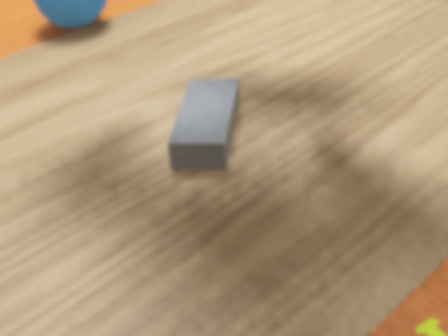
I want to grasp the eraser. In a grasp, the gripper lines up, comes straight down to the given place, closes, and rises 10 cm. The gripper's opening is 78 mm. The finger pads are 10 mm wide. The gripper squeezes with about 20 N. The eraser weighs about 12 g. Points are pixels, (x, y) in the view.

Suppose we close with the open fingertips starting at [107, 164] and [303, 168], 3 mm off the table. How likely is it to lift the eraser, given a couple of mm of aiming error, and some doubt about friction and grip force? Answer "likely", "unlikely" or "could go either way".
could go either way
